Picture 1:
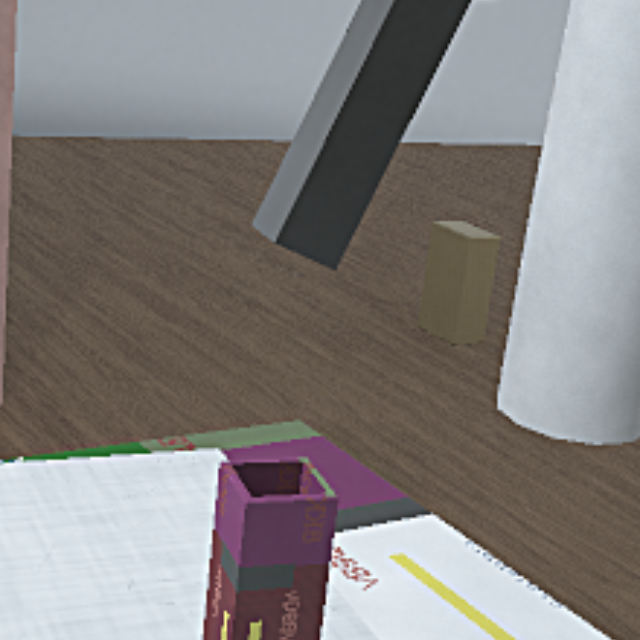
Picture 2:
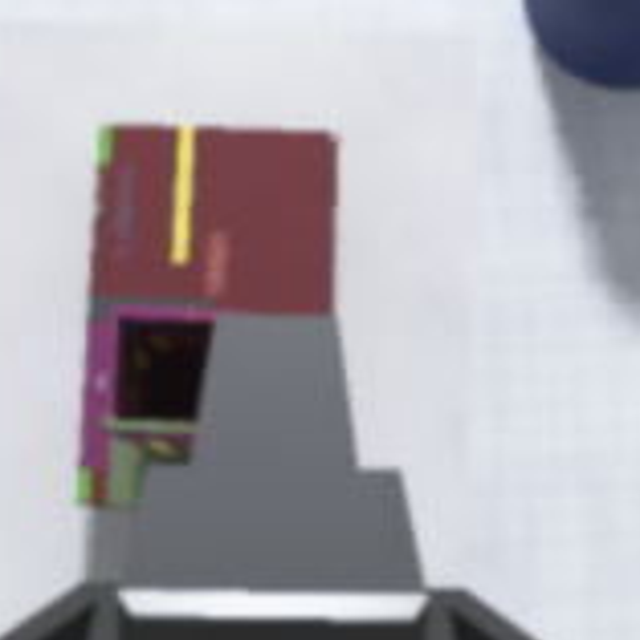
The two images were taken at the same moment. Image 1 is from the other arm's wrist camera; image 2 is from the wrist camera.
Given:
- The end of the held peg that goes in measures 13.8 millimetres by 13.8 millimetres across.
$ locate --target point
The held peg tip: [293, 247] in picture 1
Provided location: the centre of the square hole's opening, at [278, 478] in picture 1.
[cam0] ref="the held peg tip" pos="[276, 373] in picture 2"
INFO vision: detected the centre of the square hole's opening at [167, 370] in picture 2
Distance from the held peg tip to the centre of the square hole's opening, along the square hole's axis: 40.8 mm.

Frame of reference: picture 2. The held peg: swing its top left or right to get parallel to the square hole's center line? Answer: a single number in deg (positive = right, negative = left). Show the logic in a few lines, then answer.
Leading end at [276, 373]
50 mm back along its center line: [273, 539]
If it were straight, that would be at [263, 315]
The difference has a component of 9.8 px right
At about 12.04 px/mm, that's 9.8 / 12.04 = 0.8 mm
Its top leans asin(0.8 / 50) = 1° that way, so its leading end points left
=> -1
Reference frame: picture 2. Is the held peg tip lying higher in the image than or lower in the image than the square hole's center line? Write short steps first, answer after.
Leading end at [276, 373], square hole at [167, 370]
Gap along the axis ≈ 40.8 mm
Pushed straight in, it lands at [282, 401]
Its miss has a component of 30.5 px down in the image
Scale that way ≈ 7.02 px/mm
Offset = 30.5 / 7.02 = 4.3 mm
=> Lower
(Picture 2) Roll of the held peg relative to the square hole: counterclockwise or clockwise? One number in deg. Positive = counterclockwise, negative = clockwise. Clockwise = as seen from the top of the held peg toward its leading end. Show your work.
Across its leading end, its midline runs from [216, 372] to [336, 374]
Matched to the square hole, that would run from [216, 371] to [336, 375]
So it's rolled about 1° counterclockwise
=> 1
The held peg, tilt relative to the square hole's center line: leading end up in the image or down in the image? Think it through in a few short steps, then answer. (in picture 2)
Leading end at [276, 373]
50 mm back along its center line: [273, 539]
If it were straight, that would be at [263, 315]
The difference has a component of 221.3 px down in the image
At about 11.91 px/mm, that's 221.3 / 11.91 = 18.6 mm
Its top leans asin(18.6 / 50) = 22° that way, so its leading end points up in the image
=> Up
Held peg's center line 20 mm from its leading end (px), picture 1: [339, 153]
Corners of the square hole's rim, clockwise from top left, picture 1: [230, 463], [303, 460], [328, 493], [251, 497]
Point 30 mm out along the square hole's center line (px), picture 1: [295, 329]
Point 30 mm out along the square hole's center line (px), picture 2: [145, 346]
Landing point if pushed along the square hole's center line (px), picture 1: [271, 443]
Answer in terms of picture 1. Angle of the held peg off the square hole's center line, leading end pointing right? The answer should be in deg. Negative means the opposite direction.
-20
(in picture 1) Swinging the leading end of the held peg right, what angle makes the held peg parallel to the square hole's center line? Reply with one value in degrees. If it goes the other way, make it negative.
20
